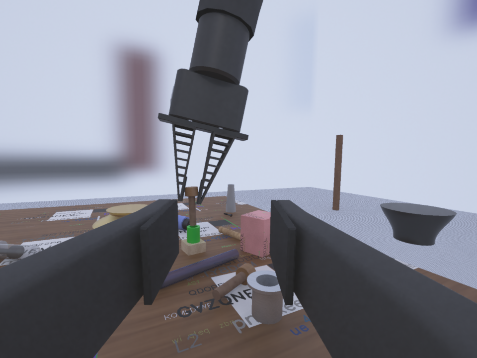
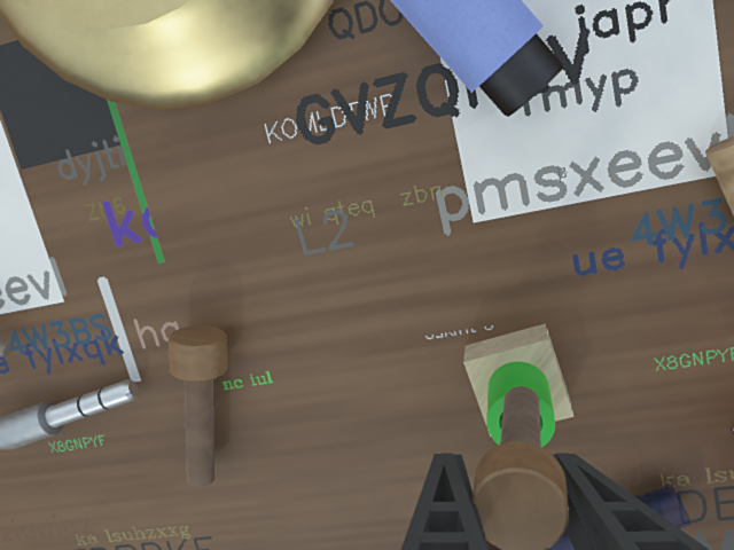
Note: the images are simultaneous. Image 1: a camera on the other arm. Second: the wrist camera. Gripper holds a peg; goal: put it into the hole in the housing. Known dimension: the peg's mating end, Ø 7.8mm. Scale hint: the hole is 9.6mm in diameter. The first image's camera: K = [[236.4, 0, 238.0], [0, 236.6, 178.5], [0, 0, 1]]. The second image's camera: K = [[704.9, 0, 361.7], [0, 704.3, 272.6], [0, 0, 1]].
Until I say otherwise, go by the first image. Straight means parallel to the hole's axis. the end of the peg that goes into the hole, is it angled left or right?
right
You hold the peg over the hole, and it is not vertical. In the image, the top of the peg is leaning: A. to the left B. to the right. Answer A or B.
A
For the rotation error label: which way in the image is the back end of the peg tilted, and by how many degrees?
Left, 3°
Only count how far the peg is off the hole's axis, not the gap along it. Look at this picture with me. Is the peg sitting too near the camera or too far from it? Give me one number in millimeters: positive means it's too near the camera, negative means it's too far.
-5.2 mm
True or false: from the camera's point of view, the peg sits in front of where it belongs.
False
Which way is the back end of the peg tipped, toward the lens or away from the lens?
Away from the lens
